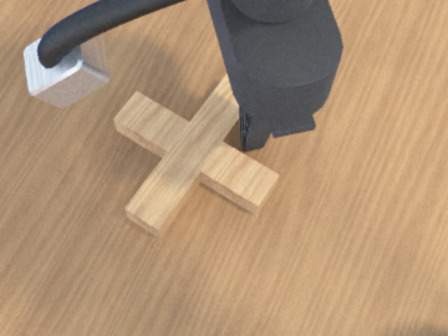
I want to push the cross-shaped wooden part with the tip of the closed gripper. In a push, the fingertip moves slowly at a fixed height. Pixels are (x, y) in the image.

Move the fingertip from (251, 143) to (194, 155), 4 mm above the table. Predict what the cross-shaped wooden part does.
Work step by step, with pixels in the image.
In the image, it goes mostly left.
The center of mass is at (195, 152).
The push's line passes through the center of mass.
Pushing left, through the center of mass, slides it with almost no turn.
Answer: It slides along with almost no turn.
